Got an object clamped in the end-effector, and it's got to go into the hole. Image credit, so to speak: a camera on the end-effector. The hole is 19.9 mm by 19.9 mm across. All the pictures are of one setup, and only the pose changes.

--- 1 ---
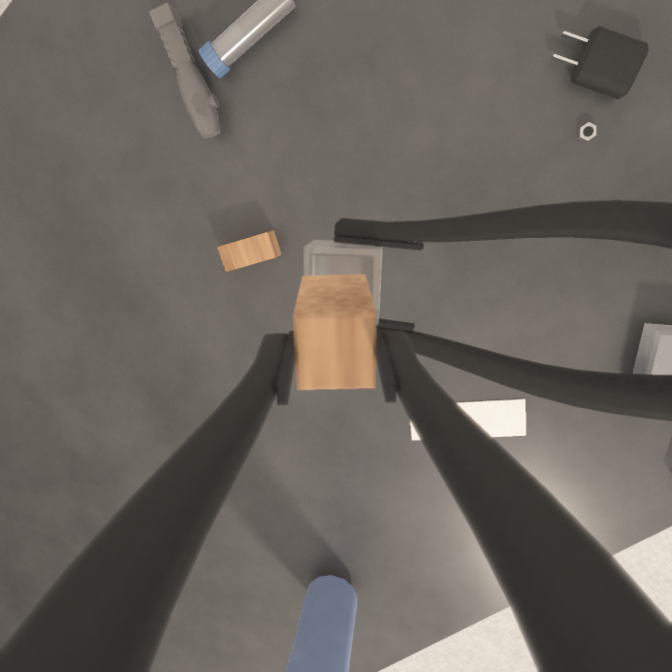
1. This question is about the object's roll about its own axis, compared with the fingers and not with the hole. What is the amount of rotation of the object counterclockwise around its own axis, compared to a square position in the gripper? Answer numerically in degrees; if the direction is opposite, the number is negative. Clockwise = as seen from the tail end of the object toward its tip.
0.0
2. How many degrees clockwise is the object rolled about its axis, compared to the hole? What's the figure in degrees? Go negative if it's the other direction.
-1.8
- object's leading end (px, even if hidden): (334,304)
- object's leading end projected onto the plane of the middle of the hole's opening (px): (340,291)
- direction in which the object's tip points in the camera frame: [-0.02, -0.35, 0.94]
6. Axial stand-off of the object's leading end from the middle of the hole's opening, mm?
Can't tell exactly from nearly end-on: about 15 to 32 mm. A look from the side would settle it.

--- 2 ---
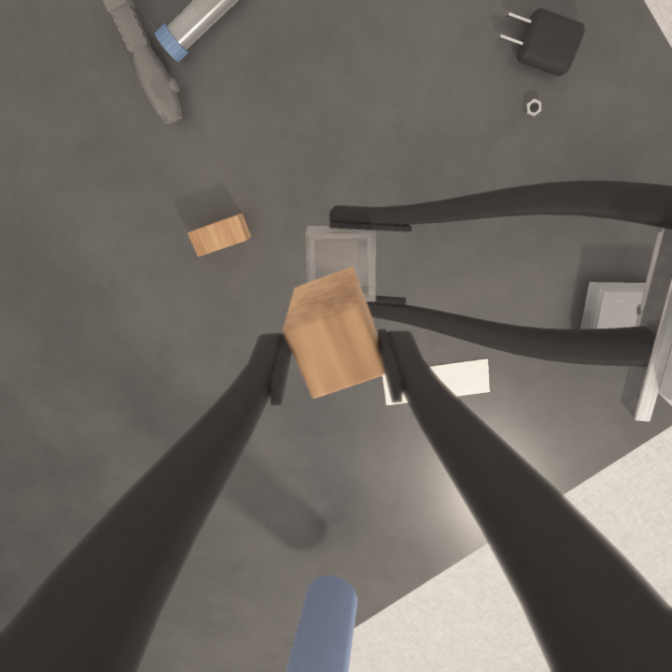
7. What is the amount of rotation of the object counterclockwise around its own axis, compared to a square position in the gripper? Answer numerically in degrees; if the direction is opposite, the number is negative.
19.2
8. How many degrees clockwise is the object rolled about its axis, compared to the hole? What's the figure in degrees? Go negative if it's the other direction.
-19.2
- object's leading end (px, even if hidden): (334,304)
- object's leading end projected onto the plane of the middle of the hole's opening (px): (334,276)
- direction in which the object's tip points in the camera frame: [-0.02, -0.35, 0.94]
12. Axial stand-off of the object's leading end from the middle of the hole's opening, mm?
Can't tell exactly from nearly end-on: about 33 to 52 mm. A look from the side would settle it.

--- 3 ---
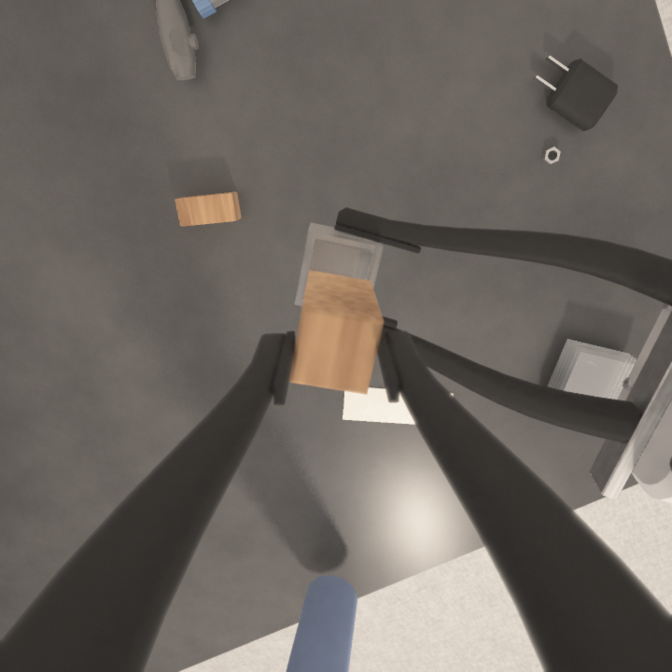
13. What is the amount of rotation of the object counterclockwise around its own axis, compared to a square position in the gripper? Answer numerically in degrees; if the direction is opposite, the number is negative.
-11.6
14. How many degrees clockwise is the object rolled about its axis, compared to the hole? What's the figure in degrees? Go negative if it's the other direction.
-1.1
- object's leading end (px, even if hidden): (334,304)
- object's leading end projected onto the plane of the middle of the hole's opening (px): (334,286)
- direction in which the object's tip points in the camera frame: [-0.02, -0.35, 0.94]
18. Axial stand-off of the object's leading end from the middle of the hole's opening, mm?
Can't tell exactly from nearly end-on: about 18 to 35 mm. A look from the side would settle it.

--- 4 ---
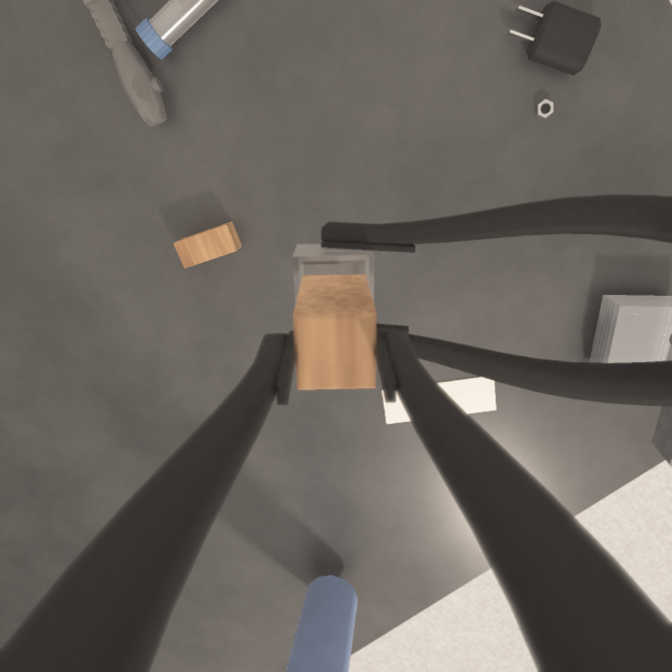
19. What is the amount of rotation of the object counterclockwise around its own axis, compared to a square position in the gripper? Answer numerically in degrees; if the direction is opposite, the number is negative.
0.0
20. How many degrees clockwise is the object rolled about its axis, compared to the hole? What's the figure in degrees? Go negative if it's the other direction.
0.0
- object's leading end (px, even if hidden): (334,304)
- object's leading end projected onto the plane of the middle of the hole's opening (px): (334,295)
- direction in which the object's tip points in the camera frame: [-0.02, -0.35, 0.94]
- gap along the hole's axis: 10.3 mm

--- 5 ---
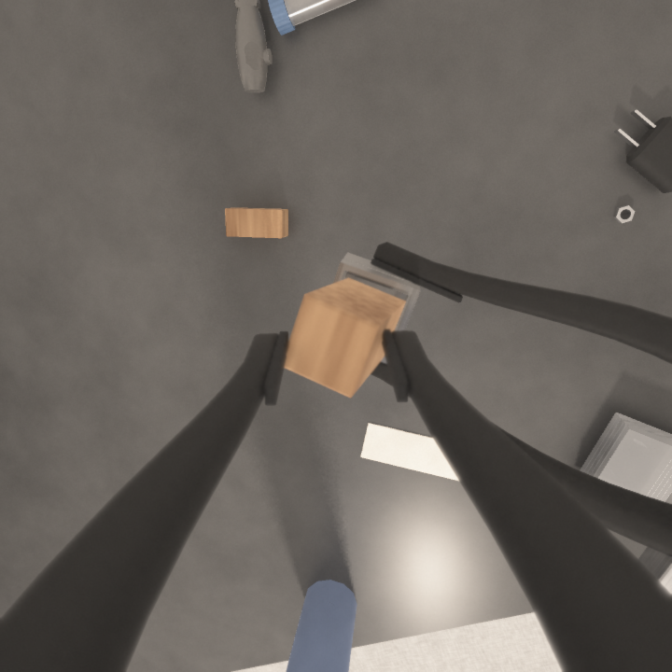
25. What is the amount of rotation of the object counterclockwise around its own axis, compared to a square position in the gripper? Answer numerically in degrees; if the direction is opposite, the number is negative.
-21.3
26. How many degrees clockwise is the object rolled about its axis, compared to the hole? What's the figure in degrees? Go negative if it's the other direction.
0.7
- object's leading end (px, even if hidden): (366,317)
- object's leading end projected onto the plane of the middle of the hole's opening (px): (367,314)
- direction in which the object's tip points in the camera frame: [0.28, -0.21, 0.94]
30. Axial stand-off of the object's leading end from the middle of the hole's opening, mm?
Can't tell exactly from nearly end-on: about 0 to 16 mm. A look from the side would settle it.
